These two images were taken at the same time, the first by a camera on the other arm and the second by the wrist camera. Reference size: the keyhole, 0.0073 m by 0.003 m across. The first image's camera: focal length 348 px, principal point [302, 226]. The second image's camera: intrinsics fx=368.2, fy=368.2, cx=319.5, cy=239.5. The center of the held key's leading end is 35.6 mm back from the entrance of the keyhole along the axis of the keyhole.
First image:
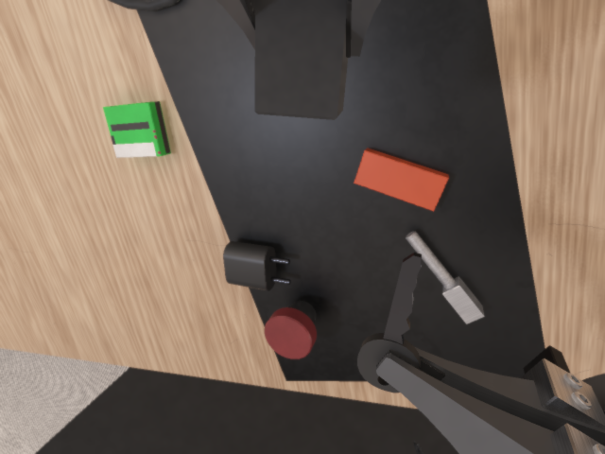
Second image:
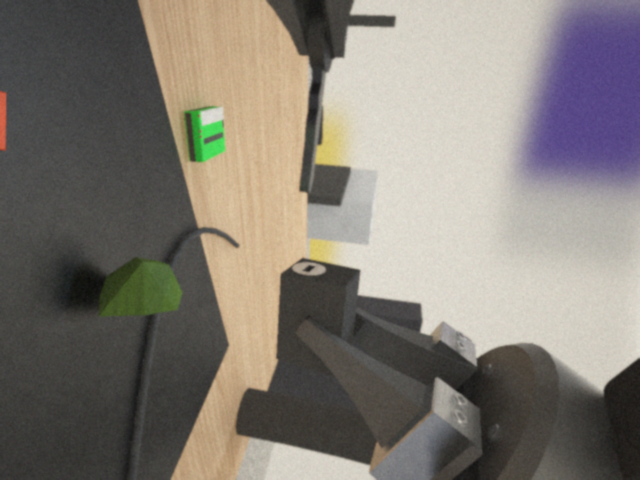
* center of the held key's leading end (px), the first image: [417, 254]
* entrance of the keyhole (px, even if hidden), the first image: [309, 112]
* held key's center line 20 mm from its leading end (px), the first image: [401, 313]
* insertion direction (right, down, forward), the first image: [0.06, -0.92, -0.39]
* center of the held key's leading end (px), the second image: [304, 192]
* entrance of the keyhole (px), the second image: [309, 268]
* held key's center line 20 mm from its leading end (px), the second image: [314, 112]
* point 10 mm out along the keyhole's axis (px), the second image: [310, 243]
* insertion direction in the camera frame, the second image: [-0.08, 0.95, 0.29]
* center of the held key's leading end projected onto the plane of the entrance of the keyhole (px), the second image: [296, 313]
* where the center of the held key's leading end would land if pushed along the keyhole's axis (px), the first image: [444, 125]
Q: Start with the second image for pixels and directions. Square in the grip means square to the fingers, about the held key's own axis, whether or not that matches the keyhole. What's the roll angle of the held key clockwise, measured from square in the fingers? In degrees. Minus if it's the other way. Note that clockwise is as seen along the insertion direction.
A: 0
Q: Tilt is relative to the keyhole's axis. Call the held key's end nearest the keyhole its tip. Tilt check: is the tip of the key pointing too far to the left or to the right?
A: left
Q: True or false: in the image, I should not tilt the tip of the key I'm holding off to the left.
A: True
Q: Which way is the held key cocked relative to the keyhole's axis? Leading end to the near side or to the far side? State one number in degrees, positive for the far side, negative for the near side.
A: -3
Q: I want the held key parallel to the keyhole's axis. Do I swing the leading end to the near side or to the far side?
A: far side
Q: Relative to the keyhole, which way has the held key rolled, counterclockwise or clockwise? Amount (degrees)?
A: 12 degrees counterclockwise
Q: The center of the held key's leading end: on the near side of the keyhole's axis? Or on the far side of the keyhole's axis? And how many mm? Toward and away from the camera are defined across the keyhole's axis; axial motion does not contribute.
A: 36 mm to the near side
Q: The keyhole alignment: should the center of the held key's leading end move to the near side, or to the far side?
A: far side
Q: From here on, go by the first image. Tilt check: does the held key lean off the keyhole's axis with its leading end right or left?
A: right
